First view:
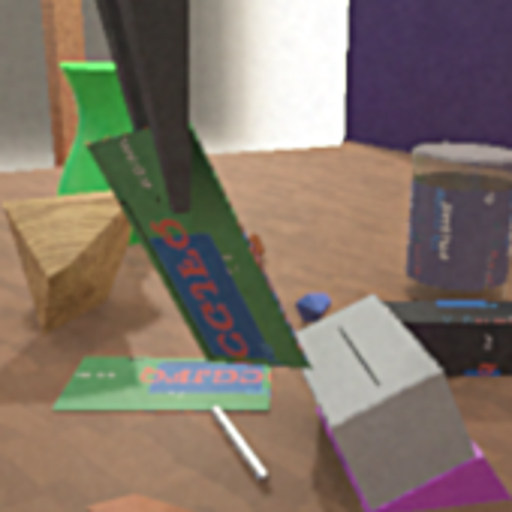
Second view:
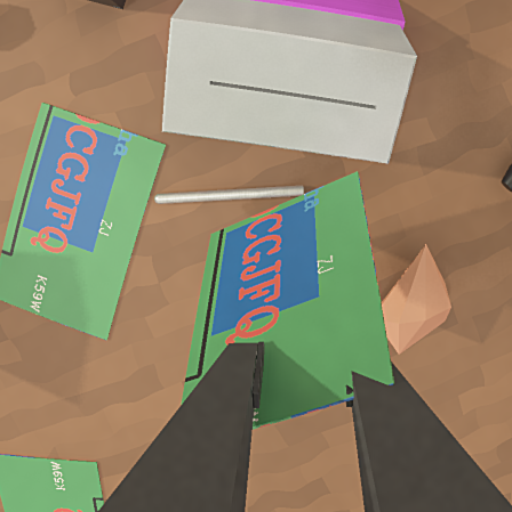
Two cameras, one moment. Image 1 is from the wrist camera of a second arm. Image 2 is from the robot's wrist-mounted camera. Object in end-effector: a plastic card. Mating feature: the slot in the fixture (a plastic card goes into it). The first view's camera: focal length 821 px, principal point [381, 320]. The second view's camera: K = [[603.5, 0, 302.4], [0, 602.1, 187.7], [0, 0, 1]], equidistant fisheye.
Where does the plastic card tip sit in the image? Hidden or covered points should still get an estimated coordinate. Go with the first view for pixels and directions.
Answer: [256, 365]

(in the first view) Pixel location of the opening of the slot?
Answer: [357, 353]

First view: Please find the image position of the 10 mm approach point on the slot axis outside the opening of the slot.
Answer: [346, 330]

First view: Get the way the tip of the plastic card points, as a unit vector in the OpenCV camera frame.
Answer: [0.36, 0.83, 0.43]

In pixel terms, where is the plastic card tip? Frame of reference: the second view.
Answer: [282, 204]

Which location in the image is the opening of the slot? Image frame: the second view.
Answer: [293, 94]

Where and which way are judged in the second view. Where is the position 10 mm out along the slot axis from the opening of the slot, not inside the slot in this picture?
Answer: [293, 107]

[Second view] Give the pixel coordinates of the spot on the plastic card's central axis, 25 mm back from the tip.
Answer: [281, 251]

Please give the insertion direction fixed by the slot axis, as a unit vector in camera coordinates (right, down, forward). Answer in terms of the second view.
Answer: [-0.01, -0.53, 0.85]

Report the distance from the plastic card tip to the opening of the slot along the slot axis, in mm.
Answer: 14.1

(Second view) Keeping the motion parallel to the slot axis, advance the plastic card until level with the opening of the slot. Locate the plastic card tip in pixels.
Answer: [283, 182]

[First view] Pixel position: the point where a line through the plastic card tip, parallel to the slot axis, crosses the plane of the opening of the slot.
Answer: [274, 398]

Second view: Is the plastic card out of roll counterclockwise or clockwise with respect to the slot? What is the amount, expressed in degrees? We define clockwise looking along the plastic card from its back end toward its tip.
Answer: 36° counterclockwise

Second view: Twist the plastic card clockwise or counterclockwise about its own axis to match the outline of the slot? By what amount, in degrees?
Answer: 36° clockwise

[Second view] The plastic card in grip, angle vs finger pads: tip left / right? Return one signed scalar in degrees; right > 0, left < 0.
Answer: 0

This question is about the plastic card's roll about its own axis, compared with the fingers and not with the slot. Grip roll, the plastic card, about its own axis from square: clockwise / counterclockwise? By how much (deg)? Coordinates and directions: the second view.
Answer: 26° counterclockwise

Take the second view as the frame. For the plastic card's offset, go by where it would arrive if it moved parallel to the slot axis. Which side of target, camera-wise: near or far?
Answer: Far.

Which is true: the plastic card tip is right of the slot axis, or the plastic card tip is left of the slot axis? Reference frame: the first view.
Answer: Left

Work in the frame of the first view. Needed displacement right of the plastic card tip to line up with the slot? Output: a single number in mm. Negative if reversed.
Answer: 32.9

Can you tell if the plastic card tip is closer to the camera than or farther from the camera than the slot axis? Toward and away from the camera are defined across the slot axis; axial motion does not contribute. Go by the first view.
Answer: Closer

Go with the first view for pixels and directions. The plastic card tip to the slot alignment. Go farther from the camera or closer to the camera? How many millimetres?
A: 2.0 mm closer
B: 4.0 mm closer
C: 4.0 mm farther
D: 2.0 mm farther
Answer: D
